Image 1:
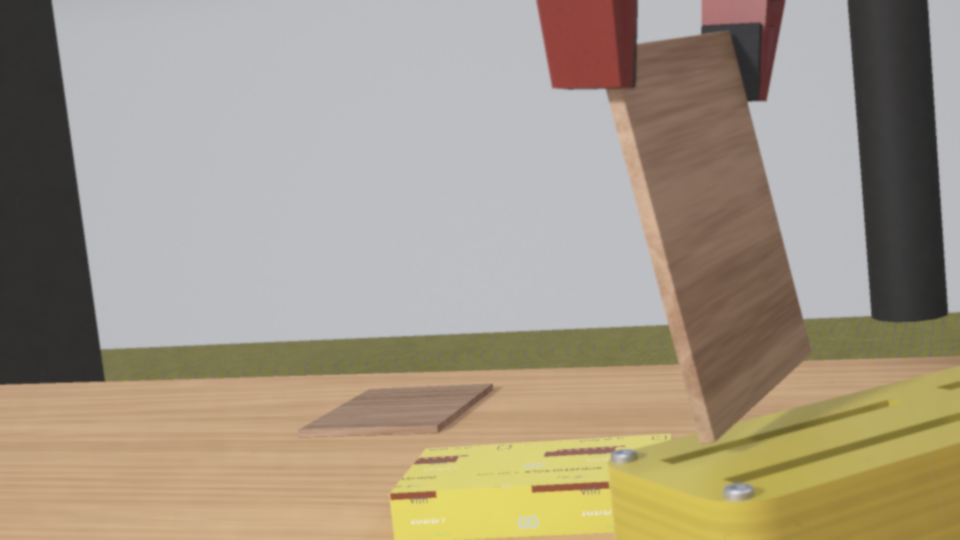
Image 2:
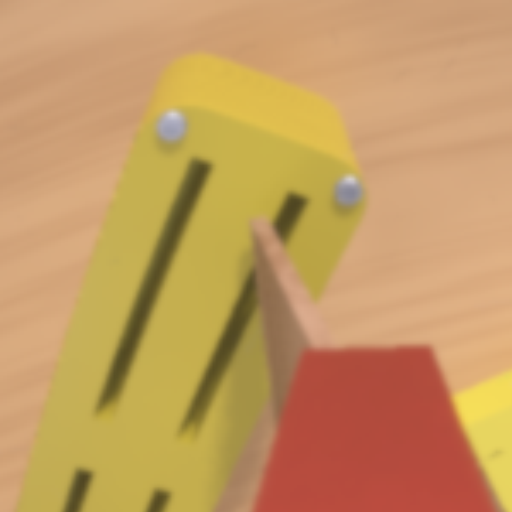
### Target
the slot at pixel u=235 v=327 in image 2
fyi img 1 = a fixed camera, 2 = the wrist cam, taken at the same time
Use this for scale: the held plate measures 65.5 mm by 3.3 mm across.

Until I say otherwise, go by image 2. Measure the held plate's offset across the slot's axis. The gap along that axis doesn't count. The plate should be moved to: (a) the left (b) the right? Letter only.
a

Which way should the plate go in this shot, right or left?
It should go left.

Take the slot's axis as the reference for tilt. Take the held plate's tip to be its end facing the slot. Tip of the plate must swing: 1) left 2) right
2

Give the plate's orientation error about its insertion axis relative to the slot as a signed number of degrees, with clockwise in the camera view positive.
-28.5°

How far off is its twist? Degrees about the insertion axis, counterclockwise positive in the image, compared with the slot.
+28.5

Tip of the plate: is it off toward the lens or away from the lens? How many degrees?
Away from the lens, 5.3°

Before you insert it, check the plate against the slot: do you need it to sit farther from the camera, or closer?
Closer
